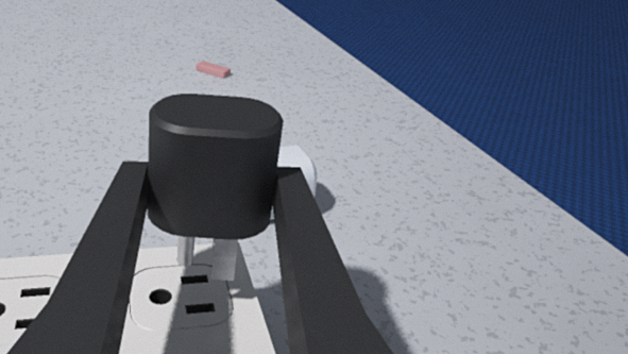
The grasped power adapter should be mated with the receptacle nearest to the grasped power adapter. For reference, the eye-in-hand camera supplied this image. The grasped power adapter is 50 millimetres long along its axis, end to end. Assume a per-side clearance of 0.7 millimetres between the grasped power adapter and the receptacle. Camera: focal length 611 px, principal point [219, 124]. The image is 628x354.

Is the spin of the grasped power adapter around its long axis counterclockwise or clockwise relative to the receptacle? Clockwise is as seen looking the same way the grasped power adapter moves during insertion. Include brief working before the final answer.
Across its tip, its midline runs from [177, 261] to [233, 265]
Matched to the receptacle, that would run from [177, 264] to [232, 261]
So it's rolled about 10° clockwise
Final answer: Clockwise
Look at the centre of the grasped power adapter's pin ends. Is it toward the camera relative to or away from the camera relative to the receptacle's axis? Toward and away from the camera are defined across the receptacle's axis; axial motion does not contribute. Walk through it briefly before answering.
Tip at [205, 263], receptacle at [180, 294]
Gap along the axis ≈ 10.9 mm
Pushed straight in, it lands at [203, 292]
Its miss has a component of 2.9 px away from the camera
Scale that way ≈ 2.29 px/mm
Offset = 2.9 / 2.29 = 1.3 mm
Final answer: Away
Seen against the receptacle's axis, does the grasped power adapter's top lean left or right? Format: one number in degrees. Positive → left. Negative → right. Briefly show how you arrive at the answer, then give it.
Tip at [205, 263]
30 mm back along its center line: [211, 176]
If it were straight, that would be at [208, 175]
The difference has a component of 3.0 px right
At about 3.69 px/mm, that's 3.0 / 3.69 = 0.8 mm
Its top leans asin(0.8 / 30) = 2° that way, so its tip points left
Final answer: -2
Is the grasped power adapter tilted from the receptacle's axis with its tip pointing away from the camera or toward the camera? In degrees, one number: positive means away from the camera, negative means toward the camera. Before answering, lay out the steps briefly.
Tip at [205, 263]
30 mm back along its center line: [211, 176]
If it were straight, that would be at [208, 175]
The difference has a component of 1.2 px toward the camera
At about 1.89 px/mm, that's 1.2 / 1.89 = 0.6 mm
Its top leans asin(0.6 / 30) = 1° that way, so its tip points away from the camera
Final answer: 1
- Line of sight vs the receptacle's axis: 49°
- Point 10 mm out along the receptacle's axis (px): [180, 268]
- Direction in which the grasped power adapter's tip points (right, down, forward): [-0.07, 0.89, 0.45]
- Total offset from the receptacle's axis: 7.2 mm
